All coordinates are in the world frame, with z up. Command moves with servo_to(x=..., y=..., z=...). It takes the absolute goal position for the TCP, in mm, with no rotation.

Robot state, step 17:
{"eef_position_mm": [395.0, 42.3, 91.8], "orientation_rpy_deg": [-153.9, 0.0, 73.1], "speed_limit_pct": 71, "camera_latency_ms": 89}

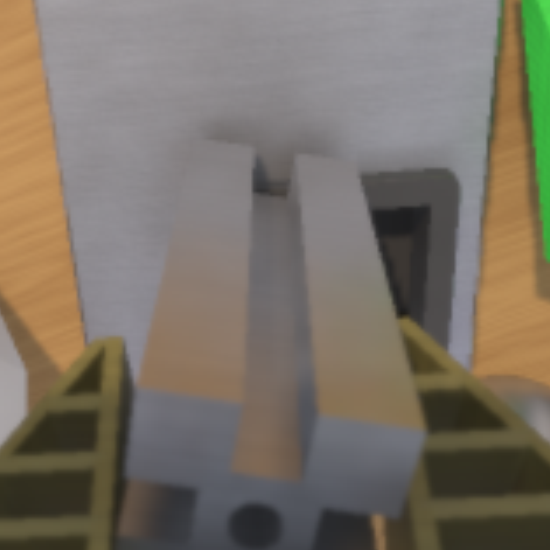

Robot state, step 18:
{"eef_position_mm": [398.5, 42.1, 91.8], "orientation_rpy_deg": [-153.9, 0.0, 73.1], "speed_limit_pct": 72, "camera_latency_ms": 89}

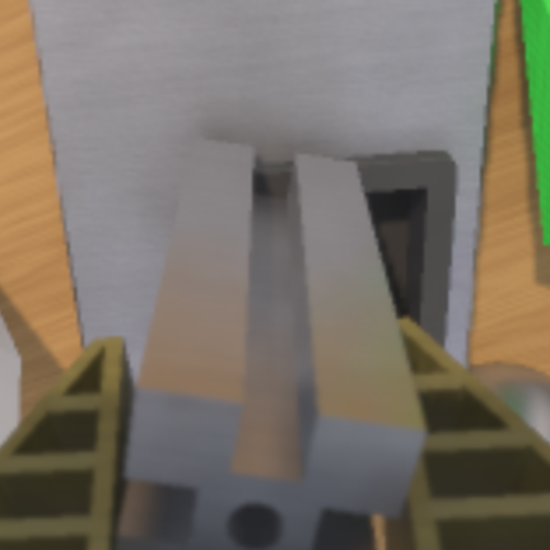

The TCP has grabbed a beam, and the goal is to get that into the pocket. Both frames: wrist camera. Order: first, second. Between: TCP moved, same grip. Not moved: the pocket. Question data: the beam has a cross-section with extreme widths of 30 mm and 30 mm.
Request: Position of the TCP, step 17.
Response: [395.0, 42.3, 91.8]
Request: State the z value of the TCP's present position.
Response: 91.8 mm
